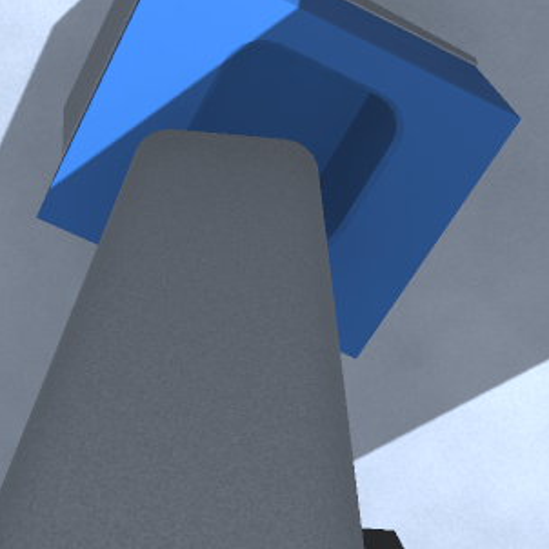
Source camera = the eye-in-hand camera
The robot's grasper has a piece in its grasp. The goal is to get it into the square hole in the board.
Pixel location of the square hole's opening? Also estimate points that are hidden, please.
[284, 152]
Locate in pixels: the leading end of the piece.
[221, 218]
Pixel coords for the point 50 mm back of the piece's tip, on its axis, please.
[197, 407]
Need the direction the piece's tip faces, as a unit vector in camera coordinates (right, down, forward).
[0.08, -0.34, 0.94]
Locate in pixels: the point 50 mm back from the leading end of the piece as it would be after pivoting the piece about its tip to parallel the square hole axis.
[218, 416]
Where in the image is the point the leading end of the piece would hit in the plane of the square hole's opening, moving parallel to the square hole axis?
[221, 207]
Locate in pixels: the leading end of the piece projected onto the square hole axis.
[286, 161]
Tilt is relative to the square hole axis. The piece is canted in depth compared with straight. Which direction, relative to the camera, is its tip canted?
Away from the camera
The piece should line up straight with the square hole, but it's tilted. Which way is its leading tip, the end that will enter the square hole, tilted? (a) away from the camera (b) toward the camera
a
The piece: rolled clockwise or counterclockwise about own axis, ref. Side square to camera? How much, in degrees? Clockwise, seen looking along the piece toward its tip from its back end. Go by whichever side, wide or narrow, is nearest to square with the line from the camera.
counterclockwise, 2 degrees
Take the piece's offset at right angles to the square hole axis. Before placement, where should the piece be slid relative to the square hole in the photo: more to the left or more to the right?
It should be slid more to the right.
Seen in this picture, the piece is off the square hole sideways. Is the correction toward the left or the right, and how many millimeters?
Toward the right, 11.6 mm
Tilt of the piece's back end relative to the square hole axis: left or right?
left
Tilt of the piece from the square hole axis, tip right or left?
right
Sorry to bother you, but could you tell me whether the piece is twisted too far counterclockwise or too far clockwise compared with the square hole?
Counterclockwise
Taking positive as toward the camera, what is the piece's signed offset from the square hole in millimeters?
-10.1 mm
